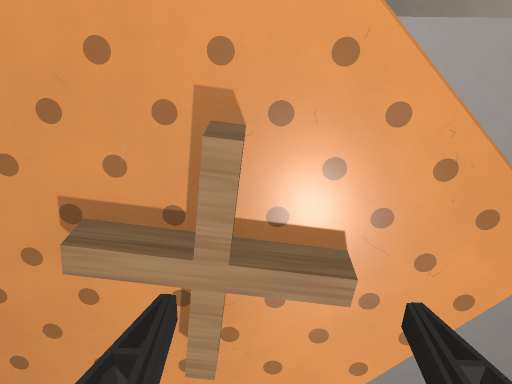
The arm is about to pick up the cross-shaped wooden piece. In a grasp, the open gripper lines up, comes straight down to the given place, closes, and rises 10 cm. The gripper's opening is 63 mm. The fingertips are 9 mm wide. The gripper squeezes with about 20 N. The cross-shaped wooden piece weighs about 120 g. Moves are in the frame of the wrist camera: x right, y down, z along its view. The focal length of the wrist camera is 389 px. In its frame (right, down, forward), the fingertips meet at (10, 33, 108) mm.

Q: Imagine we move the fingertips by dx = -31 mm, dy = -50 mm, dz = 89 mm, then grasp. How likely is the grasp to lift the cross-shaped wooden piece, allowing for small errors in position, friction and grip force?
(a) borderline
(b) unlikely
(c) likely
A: c

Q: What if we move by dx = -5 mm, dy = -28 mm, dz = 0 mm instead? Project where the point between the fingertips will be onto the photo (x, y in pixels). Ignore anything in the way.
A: (270, 209)

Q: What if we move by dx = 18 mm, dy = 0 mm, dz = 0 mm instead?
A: (356, 310)
